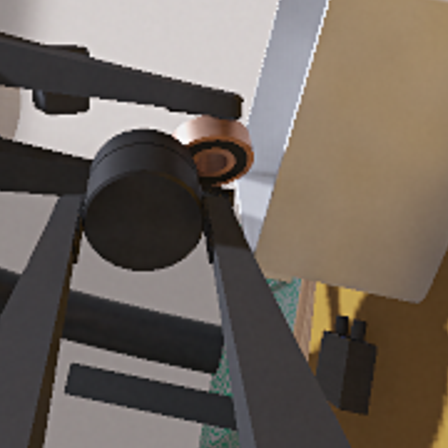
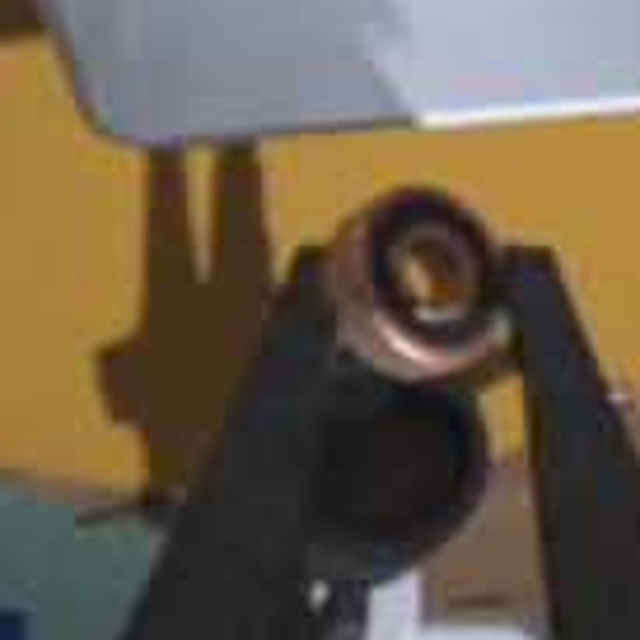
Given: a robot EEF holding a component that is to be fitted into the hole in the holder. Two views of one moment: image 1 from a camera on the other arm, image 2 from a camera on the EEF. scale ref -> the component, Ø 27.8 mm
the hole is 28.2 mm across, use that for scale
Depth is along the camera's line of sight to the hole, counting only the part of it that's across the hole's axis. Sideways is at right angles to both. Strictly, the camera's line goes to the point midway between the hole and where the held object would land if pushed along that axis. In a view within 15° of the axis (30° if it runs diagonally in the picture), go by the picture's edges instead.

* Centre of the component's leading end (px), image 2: (402, 288)
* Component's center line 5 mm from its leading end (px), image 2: (420, 278)
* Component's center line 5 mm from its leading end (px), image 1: (210, 151)
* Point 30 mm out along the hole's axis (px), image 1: (144, 137)
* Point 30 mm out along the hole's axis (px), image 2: (418, 379)
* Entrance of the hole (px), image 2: (379, 445)
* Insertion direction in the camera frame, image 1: [0.01, 0.51, -0.86]
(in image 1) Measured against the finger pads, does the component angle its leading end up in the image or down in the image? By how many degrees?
Down, 35 degrees
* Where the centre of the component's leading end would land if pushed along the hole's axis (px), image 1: (214, 174)
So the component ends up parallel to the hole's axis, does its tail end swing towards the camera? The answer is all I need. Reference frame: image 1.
No
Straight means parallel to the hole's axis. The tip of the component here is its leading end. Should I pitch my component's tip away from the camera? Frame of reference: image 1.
No.
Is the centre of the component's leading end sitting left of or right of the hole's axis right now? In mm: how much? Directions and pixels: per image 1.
Right, 22.5 mm
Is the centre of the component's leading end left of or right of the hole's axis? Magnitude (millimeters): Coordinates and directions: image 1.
Right, 22.5 mm
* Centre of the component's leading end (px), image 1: (212, 163)
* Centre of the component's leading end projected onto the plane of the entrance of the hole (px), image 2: (393, 307)
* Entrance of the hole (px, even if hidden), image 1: (144, 177)
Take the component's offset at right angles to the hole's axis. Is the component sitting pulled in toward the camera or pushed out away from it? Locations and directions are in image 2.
Pushed out away from the camera, 21.3 mm.
